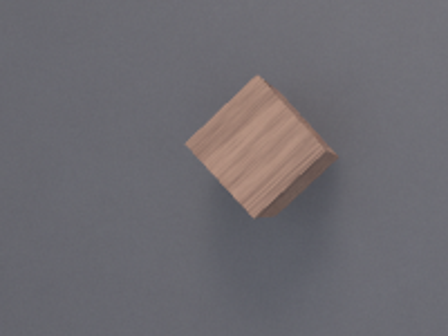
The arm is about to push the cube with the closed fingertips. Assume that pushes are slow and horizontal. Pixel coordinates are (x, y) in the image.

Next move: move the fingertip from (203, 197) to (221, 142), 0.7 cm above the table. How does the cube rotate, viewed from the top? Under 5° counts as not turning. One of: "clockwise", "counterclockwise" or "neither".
clockwise
